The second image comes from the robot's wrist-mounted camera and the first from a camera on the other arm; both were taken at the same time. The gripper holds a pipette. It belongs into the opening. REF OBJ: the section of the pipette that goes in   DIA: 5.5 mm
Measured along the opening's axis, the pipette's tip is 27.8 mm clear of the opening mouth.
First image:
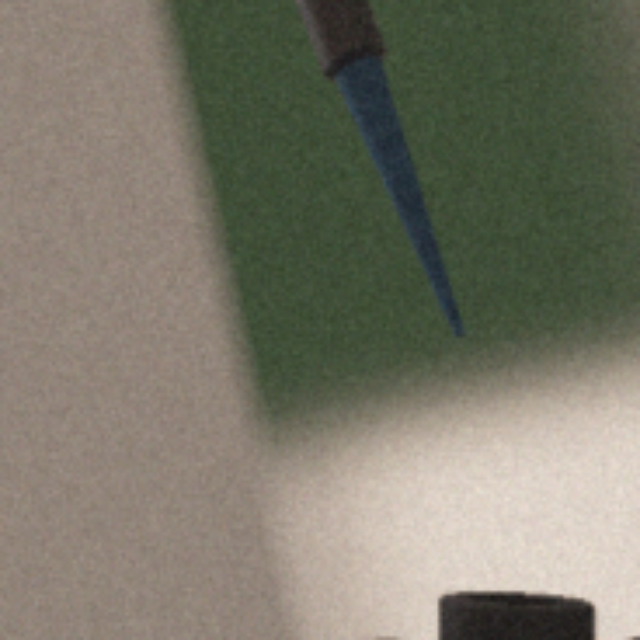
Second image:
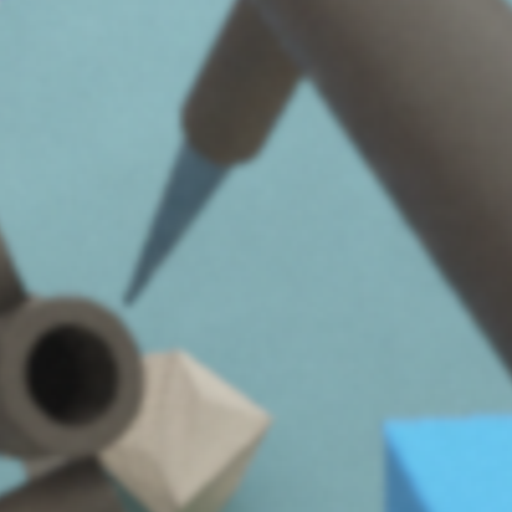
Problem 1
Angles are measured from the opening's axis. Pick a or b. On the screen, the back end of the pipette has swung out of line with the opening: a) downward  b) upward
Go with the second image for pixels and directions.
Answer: b

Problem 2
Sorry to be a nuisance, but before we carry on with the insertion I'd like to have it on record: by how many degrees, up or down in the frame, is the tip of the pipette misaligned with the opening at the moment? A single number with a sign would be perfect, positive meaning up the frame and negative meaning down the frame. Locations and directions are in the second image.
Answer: -22°

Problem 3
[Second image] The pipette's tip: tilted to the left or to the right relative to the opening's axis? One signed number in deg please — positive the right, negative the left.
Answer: -7

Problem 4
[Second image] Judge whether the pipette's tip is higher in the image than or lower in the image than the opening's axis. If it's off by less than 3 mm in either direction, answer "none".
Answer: Higher
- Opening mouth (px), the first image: (516, 599)
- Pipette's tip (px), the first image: (460, 335)
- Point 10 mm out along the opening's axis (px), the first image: (517, 503)
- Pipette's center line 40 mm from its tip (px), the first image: (339, 19)
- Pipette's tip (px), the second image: (128, 300)
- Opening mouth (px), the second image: (71, 374)
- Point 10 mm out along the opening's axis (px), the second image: (84, 374)
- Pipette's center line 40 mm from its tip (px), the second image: (241, 91)
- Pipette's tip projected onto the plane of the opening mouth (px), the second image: (89, 309)
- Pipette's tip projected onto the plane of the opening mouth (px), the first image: (457, 593)

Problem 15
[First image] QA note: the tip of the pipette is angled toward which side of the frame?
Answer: Right

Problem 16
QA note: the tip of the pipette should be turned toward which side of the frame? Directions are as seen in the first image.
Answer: Left
